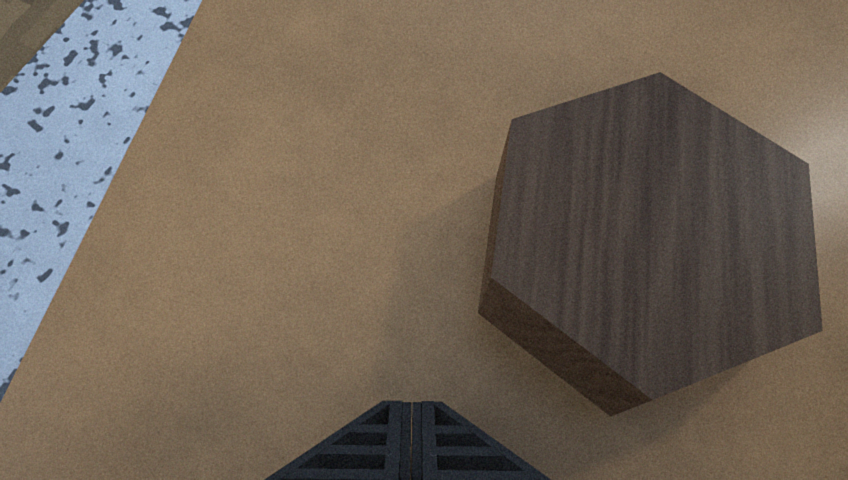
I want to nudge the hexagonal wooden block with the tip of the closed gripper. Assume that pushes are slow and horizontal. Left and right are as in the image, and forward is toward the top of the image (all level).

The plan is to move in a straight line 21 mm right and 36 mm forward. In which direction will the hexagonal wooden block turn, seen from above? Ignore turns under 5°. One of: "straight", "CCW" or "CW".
CW

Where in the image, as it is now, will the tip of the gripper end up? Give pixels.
[501, 272]

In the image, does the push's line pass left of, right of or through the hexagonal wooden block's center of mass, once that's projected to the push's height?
Left of it

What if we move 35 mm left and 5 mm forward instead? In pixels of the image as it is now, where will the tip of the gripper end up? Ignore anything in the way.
[244, 408]

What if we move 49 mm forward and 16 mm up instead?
[413, 189]
